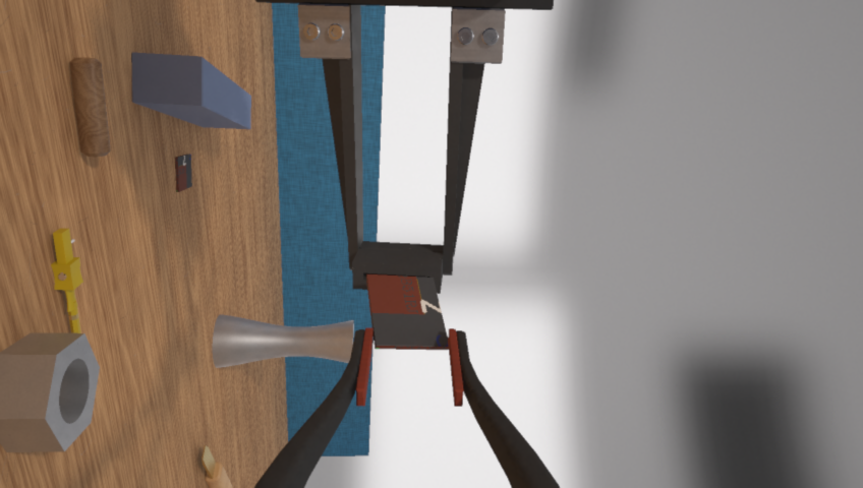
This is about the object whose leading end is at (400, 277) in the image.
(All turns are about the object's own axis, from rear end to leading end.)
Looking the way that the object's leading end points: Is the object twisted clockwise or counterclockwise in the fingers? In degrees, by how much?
clockwise, 11°
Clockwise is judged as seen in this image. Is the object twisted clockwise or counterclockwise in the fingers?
clockwise
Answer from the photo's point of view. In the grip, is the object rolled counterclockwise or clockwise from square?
clockwise
